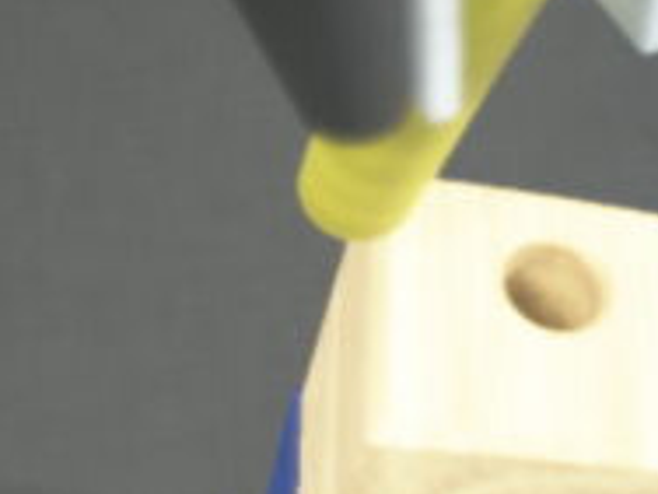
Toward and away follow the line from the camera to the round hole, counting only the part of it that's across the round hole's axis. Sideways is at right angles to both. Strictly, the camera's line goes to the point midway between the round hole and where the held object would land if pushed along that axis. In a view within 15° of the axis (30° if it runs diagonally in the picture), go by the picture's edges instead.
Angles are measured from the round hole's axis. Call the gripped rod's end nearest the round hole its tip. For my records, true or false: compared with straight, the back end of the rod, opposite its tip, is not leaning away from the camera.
True
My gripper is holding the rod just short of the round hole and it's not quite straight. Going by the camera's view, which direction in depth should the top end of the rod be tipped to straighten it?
Away from the camera
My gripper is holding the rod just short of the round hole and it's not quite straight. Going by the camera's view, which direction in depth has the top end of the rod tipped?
Toward the camera
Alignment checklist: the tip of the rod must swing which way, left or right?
right
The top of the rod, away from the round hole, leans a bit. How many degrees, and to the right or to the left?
5° to the right
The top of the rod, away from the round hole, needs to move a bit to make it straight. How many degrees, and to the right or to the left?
5° to the left
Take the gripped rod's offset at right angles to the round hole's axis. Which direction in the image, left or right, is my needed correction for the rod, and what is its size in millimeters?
Right, 18.3 mm
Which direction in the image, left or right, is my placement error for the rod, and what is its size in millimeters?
Left, 18.3 mm
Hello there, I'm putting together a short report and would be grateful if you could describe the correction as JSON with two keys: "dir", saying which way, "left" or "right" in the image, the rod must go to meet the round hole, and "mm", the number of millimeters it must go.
{"dir": "right", "mm": 18.3}
